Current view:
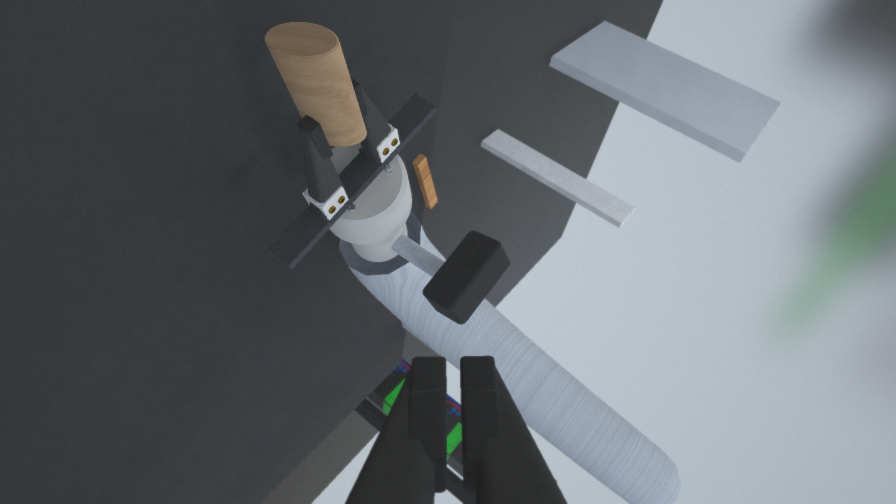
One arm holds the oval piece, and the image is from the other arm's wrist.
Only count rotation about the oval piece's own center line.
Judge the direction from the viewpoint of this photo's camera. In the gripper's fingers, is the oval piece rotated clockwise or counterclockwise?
Counterclockwise
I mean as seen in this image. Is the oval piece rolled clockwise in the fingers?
No
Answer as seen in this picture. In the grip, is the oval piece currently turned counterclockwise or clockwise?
Counterclockwise
